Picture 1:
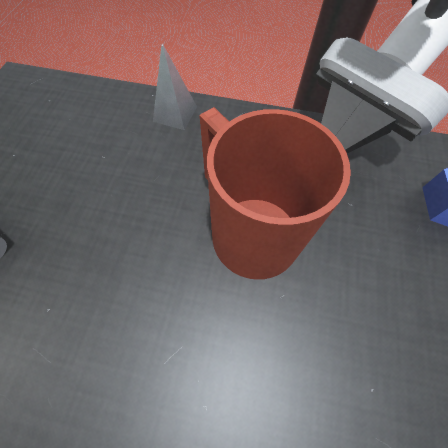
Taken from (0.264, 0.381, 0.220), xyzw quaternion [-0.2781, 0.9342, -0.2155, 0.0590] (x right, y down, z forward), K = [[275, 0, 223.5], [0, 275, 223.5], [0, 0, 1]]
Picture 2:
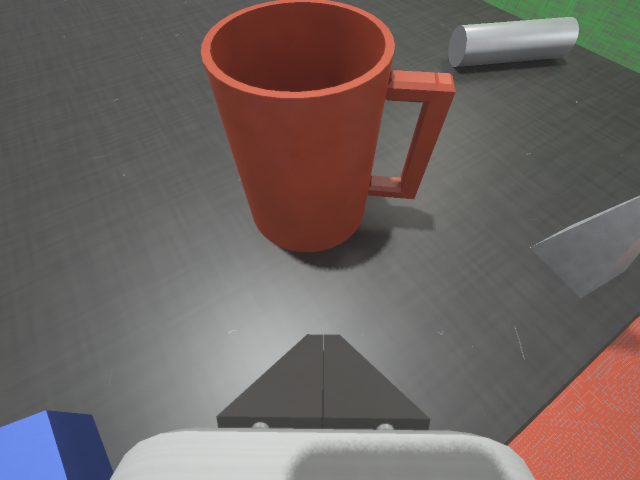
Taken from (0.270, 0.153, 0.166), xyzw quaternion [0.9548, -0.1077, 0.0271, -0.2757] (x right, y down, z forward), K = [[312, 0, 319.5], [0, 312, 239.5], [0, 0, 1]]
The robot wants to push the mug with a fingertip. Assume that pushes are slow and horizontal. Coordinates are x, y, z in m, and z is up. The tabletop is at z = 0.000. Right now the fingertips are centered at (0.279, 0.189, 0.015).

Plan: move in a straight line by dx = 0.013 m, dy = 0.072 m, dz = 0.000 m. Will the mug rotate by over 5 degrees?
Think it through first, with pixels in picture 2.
The push goes from (323, 344) to (316, 218).
In picture 2, it goes mostly up.
The center of mass is at (316, 153). Projected to the push's height, it's at (317, 189).
The push's line passes through the center of mass.
Pushing up, through the center of mass, slides it with almost no turn.
Answer: No
